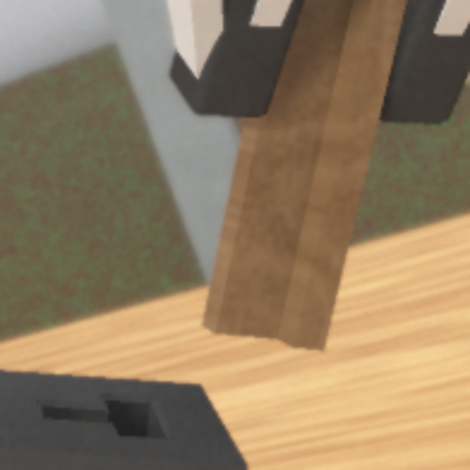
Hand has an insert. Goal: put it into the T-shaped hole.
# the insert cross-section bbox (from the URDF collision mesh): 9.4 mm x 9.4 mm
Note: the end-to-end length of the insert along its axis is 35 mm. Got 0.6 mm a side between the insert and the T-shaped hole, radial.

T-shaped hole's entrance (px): (101, 412)
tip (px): (254, 333)
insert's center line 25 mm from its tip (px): (313, 62)
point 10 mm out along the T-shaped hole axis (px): (114, 306)
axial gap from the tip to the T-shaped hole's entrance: 6.3 mm
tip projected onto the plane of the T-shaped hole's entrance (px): (244, 397)

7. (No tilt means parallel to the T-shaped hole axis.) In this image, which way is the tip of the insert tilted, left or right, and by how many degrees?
Left, 3.1 degrees

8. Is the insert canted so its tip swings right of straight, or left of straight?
Left

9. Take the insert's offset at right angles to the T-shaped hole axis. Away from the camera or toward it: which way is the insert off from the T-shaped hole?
away

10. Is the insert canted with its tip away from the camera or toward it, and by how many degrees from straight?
Tip toward the camera, 3.4°

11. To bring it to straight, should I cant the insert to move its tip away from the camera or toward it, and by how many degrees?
Tip away from the camera, 3.4°

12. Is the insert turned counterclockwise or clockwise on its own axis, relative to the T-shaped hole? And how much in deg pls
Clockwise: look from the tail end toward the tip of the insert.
counterclockwise, 12.6°

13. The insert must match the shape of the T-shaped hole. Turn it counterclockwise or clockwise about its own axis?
clockwise
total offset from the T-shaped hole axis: 16.4 mm
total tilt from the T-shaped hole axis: 4.6°
